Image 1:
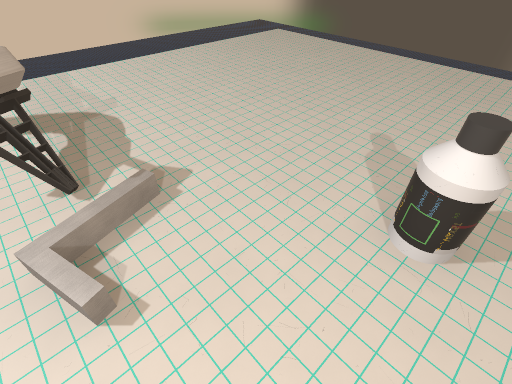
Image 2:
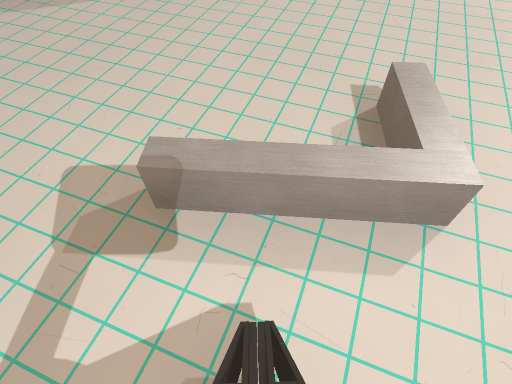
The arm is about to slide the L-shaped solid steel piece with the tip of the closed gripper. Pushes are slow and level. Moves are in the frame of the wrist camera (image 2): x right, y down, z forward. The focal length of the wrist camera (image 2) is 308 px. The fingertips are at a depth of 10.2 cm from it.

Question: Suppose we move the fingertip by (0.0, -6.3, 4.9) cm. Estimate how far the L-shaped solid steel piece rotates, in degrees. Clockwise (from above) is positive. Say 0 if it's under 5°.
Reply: 18
